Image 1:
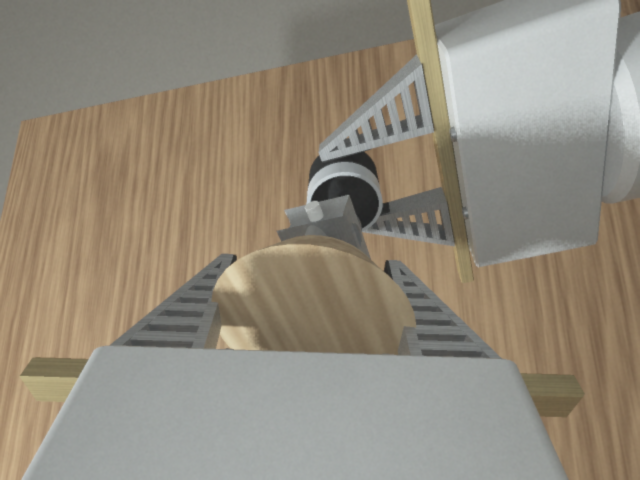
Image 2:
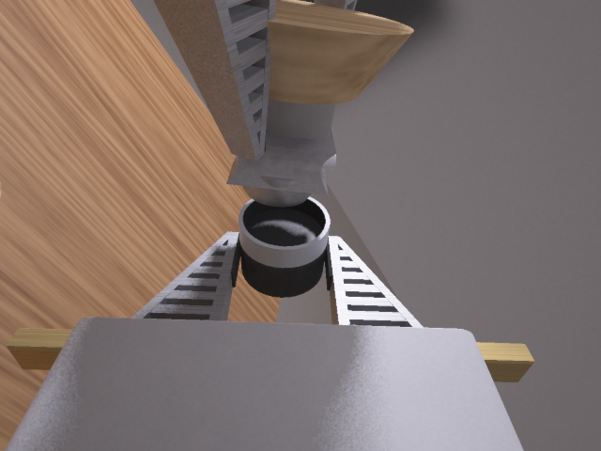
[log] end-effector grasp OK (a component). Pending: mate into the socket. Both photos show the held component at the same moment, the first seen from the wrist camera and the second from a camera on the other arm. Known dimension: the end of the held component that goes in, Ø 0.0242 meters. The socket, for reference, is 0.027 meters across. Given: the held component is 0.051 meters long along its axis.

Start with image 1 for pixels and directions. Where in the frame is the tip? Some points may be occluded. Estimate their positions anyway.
(331, 225)
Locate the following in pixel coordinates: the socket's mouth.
(344, 205)
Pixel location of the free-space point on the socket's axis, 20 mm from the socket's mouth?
(345, 237)
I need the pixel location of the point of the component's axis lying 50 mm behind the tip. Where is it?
(311, 322)
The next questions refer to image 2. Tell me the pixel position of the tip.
(277, 189)
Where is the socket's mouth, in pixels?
(284, 217)
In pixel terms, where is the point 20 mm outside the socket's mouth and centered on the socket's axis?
(286, 164)
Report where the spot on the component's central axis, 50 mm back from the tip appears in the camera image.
(296, 16)
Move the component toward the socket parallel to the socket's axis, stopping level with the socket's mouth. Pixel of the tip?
(276, 205)
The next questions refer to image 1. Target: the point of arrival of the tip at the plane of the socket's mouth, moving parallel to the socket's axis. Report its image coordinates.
(331, 215)
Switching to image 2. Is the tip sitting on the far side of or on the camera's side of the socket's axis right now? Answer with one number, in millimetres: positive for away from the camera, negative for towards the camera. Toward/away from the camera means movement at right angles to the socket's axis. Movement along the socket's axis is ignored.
6.5
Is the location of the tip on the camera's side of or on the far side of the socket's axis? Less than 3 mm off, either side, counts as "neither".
Far side
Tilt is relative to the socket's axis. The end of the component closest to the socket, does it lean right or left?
It leans left.
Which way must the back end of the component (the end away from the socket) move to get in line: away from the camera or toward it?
Toward it
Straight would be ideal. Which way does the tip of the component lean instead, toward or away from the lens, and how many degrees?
Toward the lens, 5°
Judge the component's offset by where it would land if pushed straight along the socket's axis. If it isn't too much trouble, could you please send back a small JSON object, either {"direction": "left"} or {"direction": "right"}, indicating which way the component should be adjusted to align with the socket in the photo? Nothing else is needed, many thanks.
{"direction": "right"}
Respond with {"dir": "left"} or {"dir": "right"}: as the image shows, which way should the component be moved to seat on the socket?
{"dir": "right"}
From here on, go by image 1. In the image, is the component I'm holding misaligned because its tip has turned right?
Yes
